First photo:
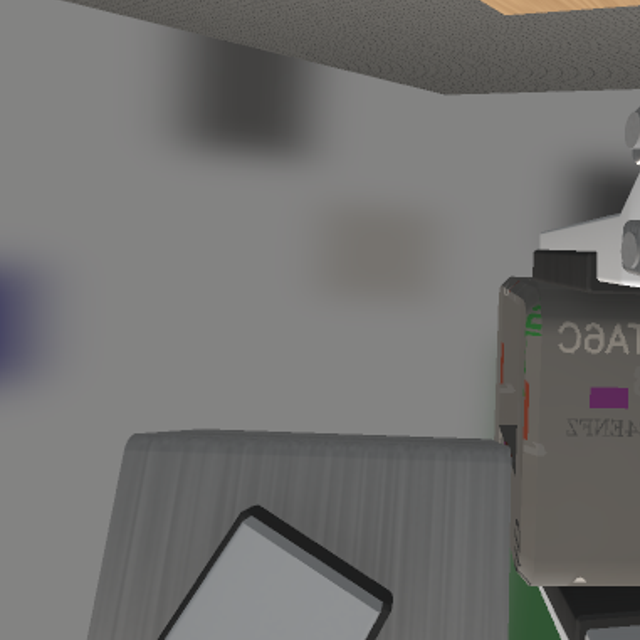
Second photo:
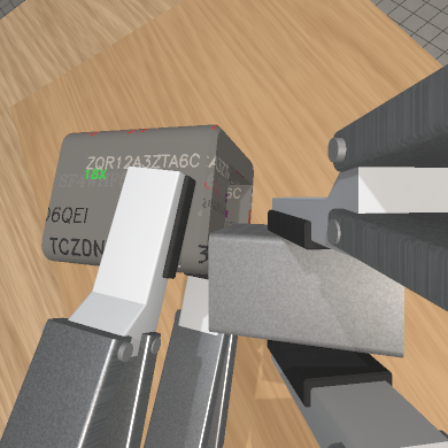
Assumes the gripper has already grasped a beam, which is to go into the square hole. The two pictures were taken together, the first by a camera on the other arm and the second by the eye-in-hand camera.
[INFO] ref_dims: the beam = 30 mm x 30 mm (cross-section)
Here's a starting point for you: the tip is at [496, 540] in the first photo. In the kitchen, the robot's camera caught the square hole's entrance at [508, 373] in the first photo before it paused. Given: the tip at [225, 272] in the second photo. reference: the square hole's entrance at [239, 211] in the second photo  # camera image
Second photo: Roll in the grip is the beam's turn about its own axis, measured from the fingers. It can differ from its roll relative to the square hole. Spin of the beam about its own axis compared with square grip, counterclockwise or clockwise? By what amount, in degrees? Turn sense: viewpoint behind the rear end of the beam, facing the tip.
0°
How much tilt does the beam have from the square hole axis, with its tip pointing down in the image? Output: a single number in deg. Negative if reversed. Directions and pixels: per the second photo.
-1
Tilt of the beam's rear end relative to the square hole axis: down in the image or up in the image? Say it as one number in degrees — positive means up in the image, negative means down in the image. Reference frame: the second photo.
-1
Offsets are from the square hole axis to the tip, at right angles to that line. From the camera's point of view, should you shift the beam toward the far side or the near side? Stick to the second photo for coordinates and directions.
The far side
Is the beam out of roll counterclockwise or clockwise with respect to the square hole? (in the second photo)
counterclockwise
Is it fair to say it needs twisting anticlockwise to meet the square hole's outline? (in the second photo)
No
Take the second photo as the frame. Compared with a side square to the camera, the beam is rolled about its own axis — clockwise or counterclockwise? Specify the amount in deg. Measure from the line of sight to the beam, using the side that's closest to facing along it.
counterclockwise, 14°
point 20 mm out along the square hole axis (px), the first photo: [410, 371]
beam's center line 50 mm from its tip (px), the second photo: [385, 285]
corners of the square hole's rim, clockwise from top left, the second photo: [229, 164], [252, 184], [247, 253], [222, 245]
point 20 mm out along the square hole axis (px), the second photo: [288, 212]
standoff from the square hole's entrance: 4.0 mm
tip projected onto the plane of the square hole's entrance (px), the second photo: [213, 271]
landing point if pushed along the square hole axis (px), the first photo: [521, 540]
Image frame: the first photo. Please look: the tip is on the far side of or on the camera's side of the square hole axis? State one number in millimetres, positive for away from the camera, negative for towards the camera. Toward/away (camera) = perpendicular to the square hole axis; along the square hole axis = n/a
-16.4
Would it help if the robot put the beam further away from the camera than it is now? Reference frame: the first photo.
Yes
